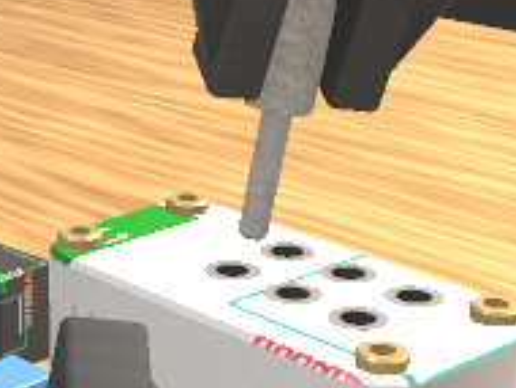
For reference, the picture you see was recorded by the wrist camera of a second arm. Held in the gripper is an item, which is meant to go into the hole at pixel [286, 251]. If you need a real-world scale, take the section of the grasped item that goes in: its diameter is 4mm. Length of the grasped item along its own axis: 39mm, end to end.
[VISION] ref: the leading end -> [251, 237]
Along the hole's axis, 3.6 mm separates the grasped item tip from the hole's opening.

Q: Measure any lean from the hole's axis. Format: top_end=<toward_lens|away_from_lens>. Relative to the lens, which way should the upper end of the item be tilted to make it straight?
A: top_end=toward_lens
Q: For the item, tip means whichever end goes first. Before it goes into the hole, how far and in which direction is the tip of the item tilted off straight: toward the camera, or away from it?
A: 3.6° toward the camera
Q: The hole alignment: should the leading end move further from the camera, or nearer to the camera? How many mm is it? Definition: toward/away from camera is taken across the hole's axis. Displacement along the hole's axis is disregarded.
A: further, 5 mm
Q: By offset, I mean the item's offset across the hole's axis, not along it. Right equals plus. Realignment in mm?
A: 5 mm
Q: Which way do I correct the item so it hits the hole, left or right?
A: right
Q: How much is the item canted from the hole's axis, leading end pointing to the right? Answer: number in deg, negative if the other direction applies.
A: -8.6
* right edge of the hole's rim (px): [303, 252]
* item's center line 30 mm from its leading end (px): [297, 15]
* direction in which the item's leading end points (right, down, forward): [-0.11, 0.93, 0.35]
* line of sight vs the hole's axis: 69.0°
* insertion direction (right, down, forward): [0.05, 0.93, 0.38]
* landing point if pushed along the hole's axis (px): [250, 262]
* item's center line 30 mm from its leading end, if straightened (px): [261, 15]
